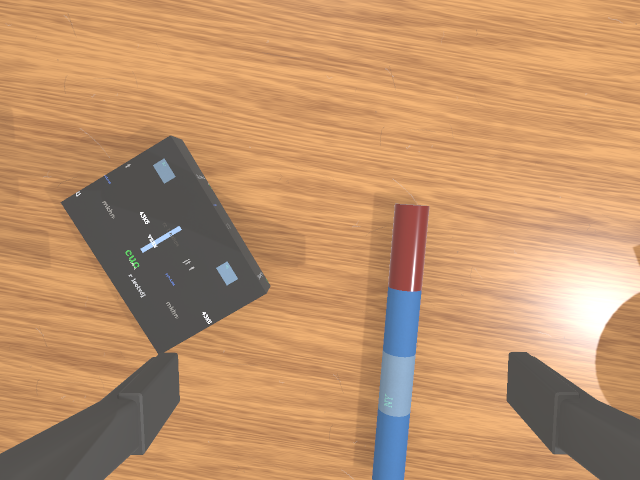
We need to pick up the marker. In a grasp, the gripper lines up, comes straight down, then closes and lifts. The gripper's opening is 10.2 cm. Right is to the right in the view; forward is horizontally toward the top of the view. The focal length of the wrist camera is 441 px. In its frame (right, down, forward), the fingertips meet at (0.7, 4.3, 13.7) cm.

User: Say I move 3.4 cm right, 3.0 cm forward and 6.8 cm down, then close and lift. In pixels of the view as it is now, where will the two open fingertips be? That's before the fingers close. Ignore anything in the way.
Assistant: (298, 251) and (522, 251)

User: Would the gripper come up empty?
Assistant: Yes.

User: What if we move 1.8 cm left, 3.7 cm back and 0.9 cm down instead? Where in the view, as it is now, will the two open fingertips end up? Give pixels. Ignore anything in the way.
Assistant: (138, 471) and (437, 471)

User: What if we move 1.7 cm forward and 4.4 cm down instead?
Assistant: (213, 292) and (463, 291)
